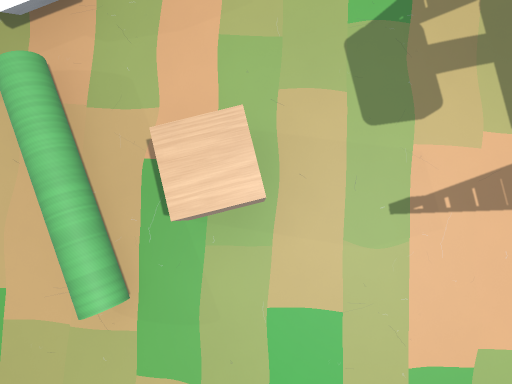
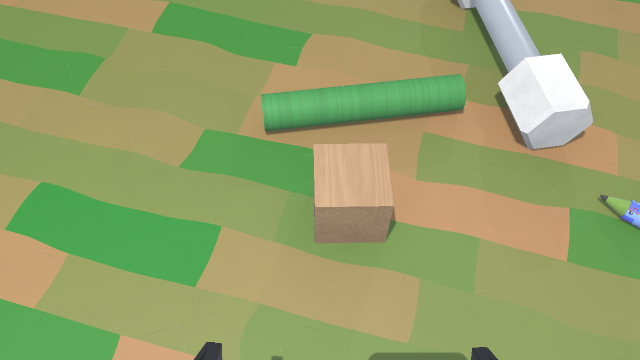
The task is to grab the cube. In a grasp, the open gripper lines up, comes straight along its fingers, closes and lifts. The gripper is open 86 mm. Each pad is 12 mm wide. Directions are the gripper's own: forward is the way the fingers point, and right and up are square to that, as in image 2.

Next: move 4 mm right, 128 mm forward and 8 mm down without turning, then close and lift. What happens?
The fingers miss it, and close on air.
